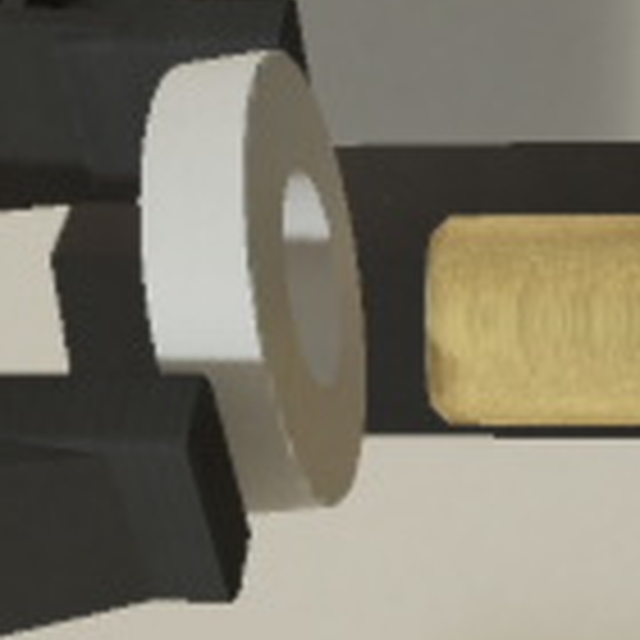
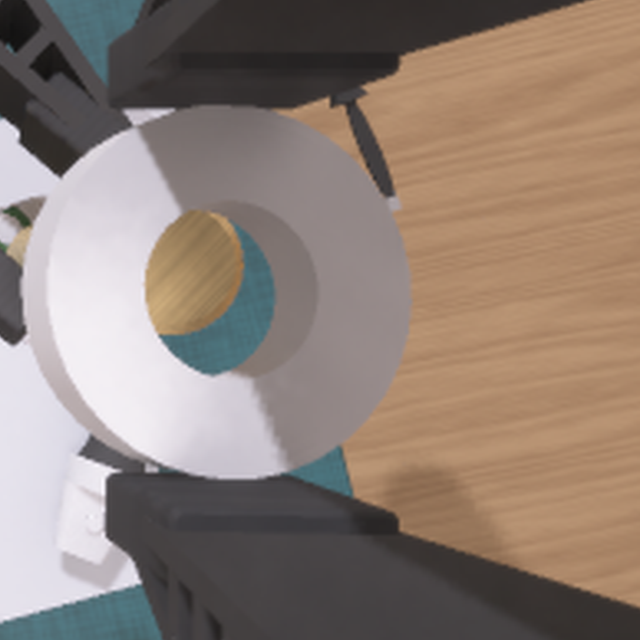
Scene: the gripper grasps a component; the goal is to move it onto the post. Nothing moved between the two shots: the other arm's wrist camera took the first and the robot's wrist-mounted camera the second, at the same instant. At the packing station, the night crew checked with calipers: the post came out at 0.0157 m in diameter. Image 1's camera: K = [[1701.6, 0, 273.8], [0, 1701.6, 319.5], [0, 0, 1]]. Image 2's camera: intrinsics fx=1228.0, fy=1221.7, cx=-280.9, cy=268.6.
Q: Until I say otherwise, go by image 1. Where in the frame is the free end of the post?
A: [434, 320]
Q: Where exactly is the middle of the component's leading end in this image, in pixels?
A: [313, 278]
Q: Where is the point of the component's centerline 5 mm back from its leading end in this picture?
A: [251, 286]
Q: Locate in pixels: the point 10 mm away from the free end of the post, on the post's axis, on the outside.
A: [305, 320]
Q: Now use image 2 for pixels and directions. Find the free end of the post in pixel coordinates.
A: [174, 263]
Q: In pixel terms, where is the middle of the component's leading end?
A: [193, 293]
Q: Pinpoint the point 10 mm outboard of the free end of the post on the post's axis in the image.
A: [208, 261]
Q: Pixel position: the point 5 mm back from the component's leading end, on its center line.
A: [217, 291]
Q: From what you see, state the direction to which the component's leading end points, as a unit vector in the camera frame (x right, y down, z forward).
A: [-0.08, 0.07, 0.99]
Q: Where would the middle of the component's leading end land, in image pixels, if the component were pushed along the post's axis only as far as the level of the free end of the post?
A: [162, 293]
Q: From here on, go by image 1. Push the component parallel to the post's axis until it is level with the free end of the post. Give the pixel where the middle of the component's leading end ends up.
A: [436, 277]
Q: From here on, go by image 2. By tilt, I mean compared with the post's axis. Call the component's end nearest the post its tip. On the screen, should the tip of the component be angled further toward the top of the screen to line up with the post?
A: Yes
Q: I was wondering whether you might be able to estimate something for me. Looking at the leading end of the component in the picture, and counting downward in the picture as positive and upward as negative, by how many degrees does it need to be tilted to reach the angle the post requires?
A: -3°
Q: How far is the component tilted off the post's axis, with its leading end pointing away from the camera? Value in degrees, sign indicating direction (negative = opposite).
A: -7
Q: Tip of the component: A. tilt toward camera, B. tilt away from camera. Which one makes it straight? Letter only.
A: B
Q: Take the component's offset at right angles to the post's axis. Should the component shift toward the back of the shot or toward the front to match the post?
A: Toward the back
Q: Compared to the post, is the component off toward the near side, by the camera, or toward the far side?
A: Toward the near side, 1.4 mm.
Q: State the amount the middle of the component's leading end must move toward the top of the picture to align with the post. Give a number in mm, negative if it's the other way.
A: 3.2
